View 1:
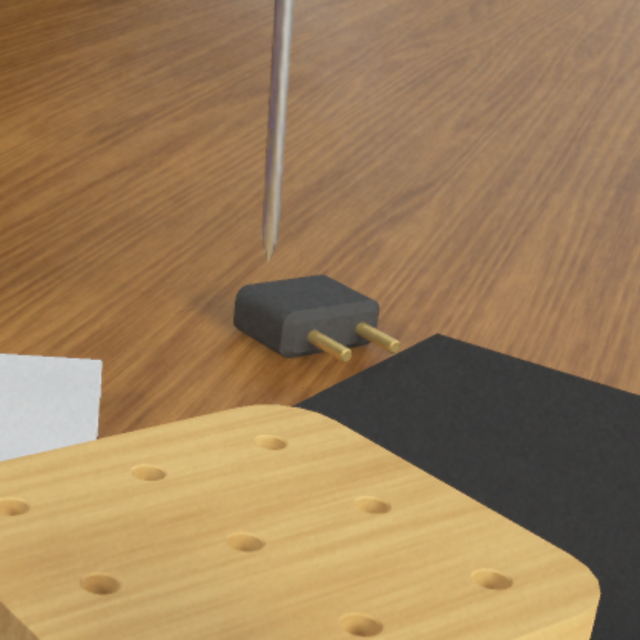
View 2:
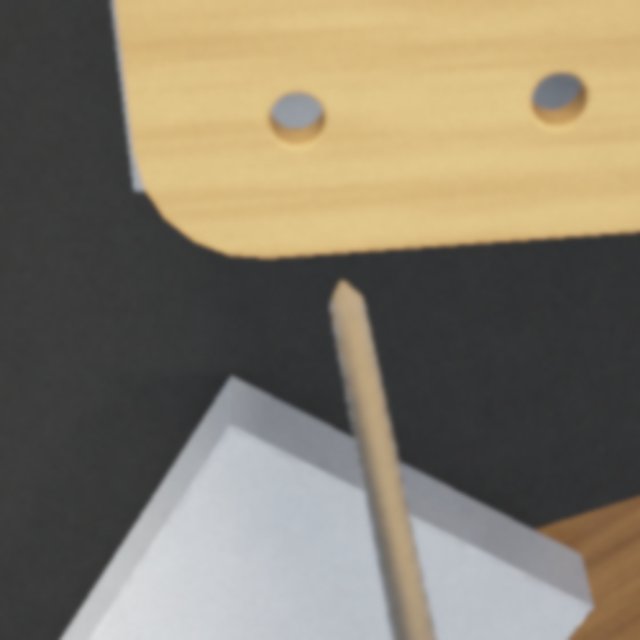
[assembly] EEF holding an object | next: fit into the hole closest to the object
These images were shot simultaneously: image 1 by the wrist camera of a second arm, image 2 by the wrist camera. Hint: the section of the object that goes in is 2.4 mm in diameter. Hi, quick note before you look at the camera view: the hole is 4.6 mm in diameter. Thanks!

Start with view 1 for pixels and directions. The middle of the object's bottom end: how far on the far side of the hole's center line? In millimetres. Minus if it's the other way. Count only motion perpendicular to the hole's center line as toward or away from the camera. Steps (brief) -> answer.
View 1: tip at x=268, y=262, hole at x=270, y=442
View 2: tip at x=342, y=283, hole at x=297, y=120
Let g be the gap along the axis, d the offset away from view 1's camera, and s the offset to the right in view 1
s ≈ -3.3 mm
In view 1 it looks 24.5 mm out along the axis: 0.91 g + 0.42 d = 24.5
In view 2 it looks 2.9 mm across the axis (right is positive): -0.63 d - 0.77 s = 2.9
Solving: g = 27.2 mm, d = -0.6 mm
Answer: -0.6
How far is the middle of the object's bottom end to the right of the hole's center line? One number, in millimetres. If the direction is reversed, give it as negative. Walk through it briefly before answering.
Tip at x=268, y=262, hole at x=270, y=442
Gap along the axis ≈ 27.2 mm
Pushed straight in, it lands at x=248, y=441
Its miss has a component of 22.5 px left
Scale that way ≈ 6.9 px/mm
Offset = 22.5 / 6.9 = 3.3 mm
Answer: -3.3
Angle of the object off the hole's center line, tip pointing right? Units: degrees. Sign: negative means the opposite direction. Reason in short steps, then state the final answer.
Tip at x=268, y=262
30 mm back along its center line: x=281, y=40
If it were straight, that would be at x=292, y=39
The difference has a component of 10.7 px left
At about 7.86 px/mm, that's 10.7 / 7.86 = 1.4 mm
Its rear end leans asin(1.4 / 30) = 3° that way, so its tip points right
Answer: 3
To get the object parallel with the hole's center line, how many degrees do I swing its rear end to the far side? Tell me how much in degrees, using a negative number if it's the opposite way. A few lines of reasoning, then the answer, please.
If it were straight, the object would be seen about 72° from end-on
It's seen about 70° from end-on
Its rear end leans 72 - 70 = 2° to the near side, so its tip points to the far side
Answer: 2
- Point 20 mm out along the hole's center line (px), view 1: x=286, y=313
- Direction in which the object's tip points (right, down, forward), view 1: [-0.01, 0.89, 0.46]
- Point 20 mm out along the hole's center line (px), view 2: x=300, y=221
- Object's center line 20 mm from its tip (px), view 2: x=370, y=420
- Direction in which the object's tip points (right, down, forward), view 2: [-0.06, -0.58, 0.82]
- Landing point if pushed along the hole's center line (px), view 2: x=331, y=138
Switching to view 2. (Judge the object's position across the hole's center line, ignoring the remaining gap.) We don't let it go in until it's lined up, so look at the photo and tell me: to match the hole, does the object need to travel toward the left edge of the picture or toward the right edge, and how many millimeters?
Toward the left edge, 2.8 mm
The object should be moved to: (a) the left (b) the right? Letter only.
a
